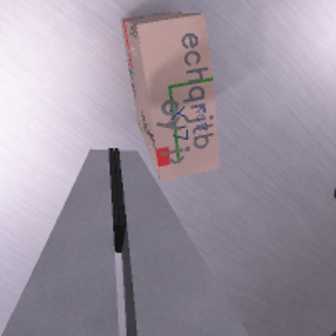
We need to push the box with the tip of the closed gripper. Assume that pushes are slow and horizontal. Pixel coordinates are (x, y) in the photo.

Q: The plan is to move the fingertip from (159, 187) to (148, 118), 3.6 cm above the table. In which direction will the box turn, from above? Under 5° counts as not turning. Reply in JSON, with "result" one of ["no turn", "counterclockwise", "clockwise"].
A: {"result": "clockwise"}
